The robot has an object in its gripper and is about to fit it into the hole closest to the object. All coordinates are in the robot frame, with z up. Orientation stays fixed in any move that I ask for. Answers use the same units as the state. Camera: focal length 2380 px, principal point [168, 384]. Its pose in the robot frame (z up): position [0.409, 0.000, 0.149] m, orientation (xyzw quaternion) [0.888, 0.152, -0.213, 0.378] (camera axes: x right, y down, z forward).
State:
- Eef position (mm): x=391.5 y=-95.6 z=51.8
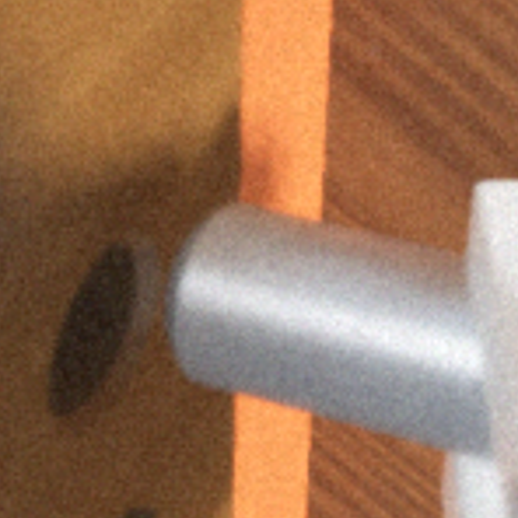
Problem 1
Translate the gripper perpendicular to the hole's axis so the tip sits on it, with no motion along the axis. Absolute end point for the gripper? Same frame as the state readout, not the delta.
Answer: x=392.2 y=-101.0 z=53.2
